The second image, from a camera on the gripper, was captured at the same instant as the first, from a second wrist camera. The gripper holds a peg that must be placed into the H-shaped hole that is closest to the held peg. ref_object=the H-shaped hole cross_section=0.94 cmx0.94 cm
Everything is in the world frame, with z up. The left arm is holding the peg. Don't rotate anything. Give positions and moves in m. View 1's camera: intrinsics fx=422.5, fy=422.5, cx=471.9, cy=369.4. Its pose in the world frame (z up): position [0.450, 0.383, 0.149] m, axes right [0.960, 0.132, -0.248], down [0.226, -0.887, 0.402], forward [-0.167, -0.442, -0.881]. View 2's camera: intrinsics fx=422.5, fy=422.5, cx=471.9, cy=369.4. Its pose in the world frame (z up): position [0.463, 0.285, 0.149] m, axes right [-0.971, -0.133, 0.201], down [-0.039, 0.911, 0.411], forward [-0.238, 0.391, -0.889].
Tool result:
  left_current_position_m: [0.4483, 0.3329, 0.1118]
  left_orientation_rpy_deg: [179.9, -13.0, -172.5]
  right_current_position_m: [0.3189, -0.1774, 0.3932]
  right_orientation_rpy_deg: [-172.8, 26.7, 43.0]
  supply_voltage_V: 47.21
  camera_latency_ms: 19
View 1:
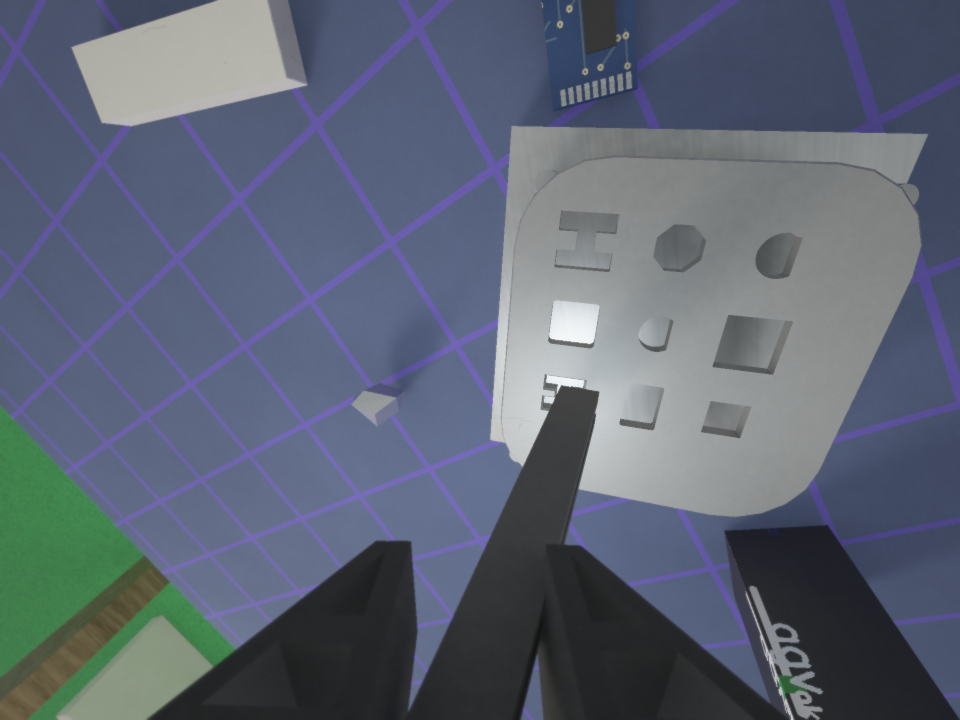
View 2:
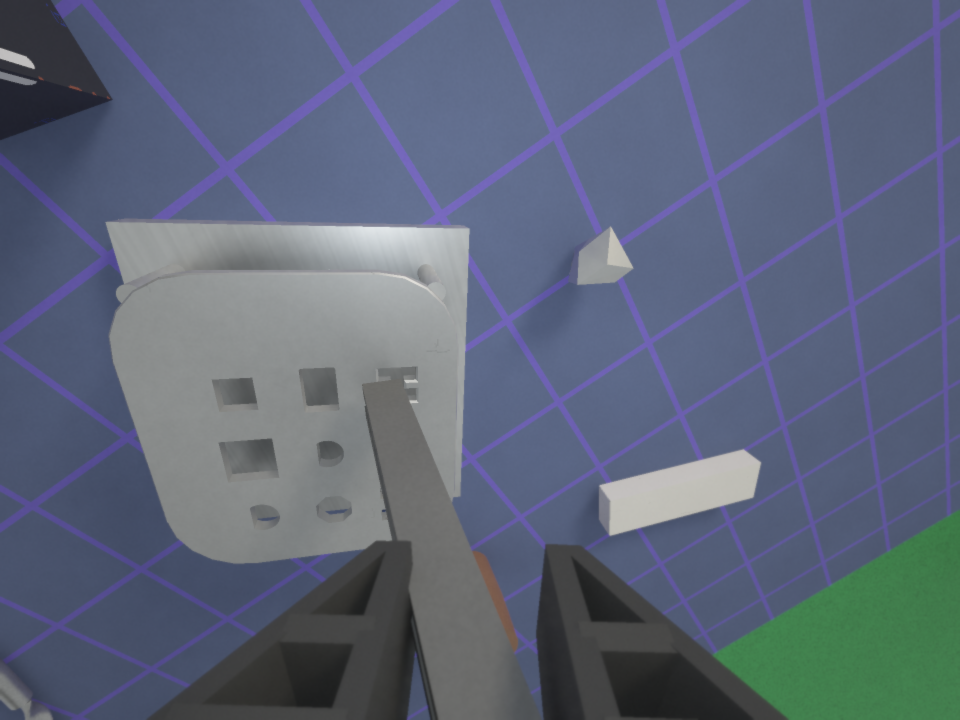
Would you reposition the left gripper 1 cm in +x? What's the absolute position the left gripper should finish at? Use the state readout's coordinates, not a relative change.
[0.4583, 0.3329, 0.1118]
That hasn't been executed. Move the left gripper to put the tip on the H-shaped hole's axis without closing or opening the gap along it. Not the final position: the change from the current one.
[-0.0037, -0.0009, 0.0000]
